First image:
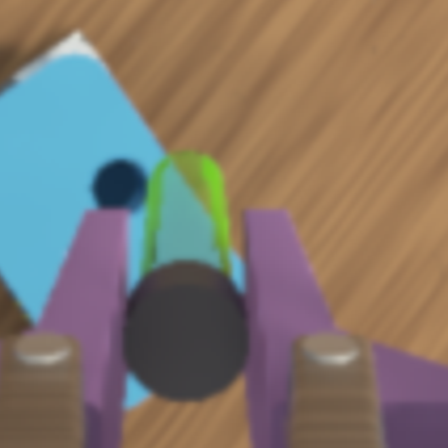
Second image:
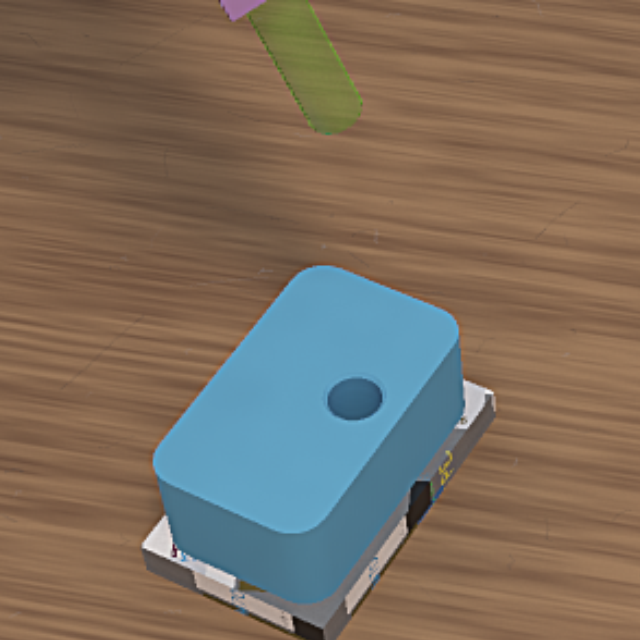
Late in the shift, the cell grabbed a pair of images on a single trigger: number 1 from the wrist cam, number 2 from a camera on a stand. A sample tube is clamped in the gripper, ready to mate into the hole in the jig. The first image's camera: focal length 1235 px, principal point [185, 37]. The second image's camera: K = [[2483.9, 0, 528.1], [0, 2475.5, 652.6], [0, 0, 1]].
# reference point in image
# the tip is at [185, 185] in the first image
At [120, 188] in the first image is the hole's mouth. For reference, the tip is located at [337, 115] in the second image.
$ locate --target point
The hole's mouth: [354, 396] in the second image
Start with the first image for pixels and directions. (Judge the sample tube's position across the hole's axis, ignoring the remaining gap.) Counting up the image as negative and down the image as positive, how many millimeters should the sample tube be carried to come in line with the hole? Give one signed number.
+4.2 mm
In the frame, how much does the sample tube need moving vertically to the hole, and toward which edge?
4.2 mm, toward the bottom edge
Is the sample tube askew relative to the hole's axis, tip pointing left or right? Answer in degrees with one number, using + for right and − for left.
8
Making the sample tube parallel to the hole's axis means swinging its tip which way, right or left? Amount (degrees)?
left, 8°
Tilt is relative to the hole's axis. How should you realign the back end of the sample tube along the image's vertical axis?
Tilt it up
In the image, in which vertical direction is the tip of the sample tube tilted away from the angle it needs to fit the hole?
Up
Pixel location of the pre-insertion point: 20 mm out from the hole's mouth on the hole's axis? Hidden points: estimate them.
[130, 192]
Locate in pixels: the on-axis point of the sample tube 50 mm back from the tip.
[185, 323]
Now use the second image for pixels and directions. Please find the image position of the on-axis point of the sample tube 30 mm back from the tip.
[274, 3]
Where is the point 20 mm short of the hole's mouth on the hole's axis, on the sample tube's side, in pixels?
[346, 337]
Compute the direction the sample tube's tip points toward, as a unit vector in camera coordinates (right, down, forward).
[0.33, 0.53, 0.78]
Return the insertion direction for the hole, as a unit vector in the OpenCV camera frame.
[0.03, 0.56, 0.83]
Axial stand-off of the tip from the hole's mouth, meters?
0.0861 m
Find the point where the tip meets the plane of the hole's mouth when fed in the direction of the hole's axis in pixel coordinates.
[374, 394]
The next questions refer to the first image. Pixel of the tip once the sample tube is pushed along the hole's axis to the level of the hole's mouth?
[128, 169]
